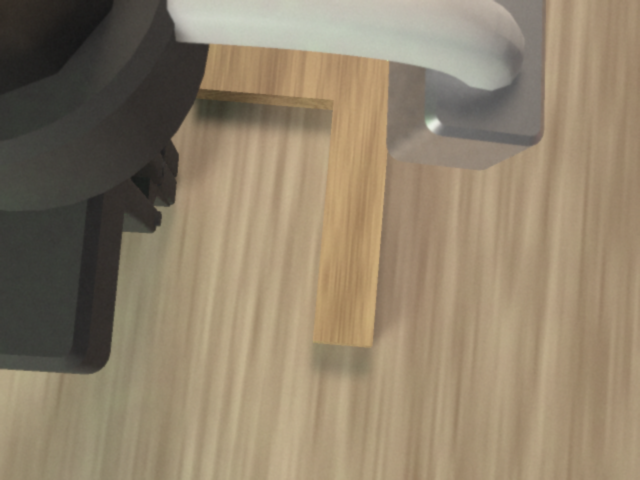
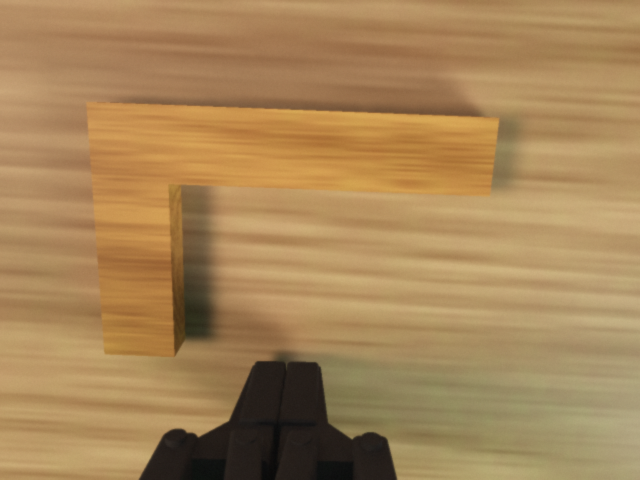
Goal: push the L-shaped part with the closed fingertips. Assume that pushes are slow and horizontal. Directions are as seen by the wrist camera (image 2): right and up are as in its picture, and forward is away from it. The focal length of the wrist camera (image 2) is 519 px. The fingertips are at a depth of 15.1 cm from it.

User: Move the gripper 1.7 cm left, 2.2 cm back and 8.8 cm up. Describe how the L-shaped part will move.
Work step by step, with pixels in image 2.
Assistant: The push goes from (286, 401) to (211, 74).
In image 2, it goes mostly up.
The center of mass is at (242, 188).
The push's line passes through the center of mass.
Pushing up, through the center of mass, slides it with almost no turn.
Answer: It slides along with almost no turn.
